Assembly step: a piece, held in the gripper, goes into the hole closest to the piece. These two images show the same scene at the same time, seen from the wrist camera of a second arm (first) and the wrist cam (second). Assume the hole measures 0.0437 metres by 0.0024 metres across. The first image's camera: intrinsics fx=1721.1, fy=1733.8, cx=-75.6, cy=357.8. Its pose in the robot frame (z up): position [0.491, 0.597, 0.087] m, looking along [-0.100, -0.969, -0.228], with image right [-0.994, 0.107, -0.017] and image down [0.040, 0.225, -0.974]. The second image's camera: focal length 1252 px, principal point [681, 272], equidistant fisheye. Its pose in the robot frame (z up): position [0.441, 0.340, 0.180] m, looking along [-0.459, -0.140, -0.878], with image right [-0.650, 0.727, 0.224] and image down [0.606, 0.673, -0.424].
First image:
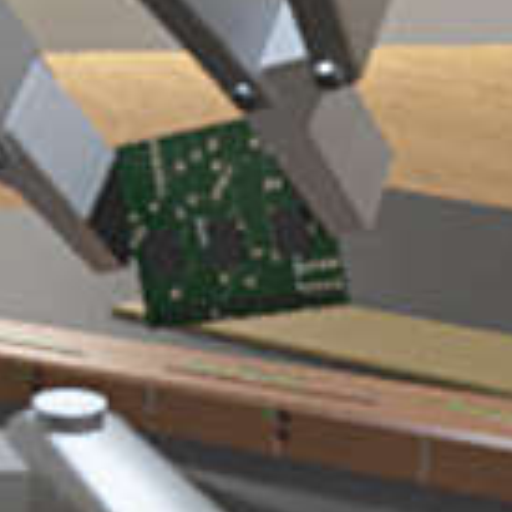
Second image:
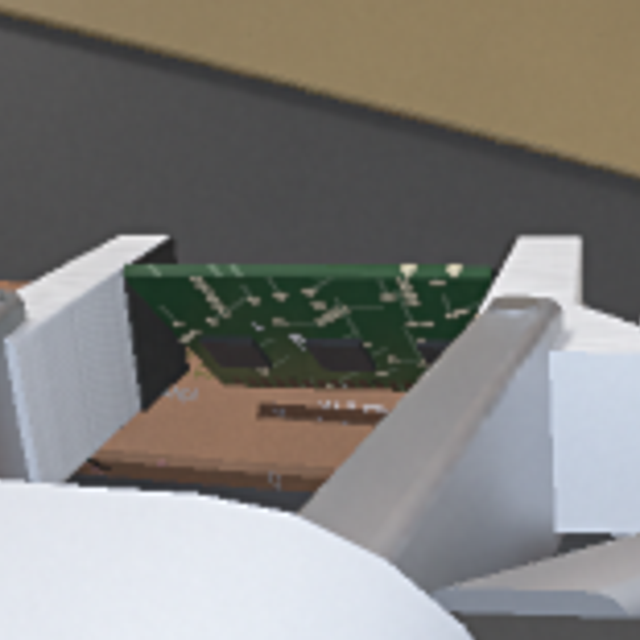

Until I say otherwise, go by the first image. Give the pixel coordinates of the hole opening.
[265, 384]
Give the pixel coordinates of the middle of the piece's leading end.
[244, 318]
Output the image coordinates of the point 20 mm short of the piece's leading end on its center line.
[224, 209]
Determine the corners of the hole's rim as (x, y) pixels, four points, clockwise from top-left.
[160, 369], [167, 366], [380, 402], [374, 404]
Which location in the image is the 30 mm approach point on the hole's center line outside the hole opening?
[270, 219]
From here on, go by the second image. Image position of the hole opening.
[409, 420]
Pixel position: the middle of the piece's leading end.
[373, 385]
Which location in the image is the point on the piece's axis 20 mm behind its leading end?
[334, 326]
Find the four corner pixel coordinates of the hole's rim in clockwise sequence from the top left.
[258, 402], [561, 422], [561, 437], [256, 418]
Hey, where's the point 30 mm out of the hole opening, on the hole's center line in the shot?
[415, 342]
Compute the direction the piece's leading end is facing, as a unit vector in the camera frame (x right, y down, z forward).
[0.01, 0.43, 0.90]
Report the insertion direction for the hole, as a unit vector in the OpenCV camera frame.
[-0.22, 0.42, 0.88]
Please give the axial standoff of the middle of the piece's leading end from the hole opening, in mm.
11
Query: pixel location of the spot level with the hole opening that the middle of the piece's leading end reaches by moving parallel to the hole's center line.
[373, 412]
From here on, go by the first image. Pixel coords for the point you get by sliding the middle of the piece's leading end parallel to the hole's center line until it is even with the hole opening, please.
[243, 379]
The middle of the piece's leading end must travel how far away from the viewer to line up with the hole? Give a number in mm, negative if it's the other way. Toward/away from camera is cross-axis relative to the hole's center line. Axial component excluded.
-3
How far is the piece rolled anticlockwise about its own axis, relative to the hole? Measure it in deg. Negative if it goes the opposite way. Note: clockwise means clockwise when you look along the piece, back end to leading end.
-2
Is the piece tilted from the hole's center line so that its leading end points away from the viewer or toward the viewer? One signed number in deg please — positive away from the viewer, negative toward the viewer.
-7
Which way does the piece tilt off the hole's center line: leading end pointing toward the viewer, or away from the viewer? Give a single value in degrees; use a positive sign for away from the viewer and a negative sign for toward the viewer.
-7
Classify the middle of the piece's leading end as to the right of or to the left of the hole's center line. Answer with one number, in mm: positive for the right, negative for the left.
-4
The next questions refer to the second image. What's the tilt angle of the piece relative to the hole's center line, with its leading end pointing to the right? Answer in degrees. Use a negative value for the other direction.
14
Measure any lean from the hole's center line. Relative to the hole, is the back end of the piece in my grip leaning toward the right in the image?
No
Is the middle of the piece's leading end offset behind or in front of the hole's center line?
behind
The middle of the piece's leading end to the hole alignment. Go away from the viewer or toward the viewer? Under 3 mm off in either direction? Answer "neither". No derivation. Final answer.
neither
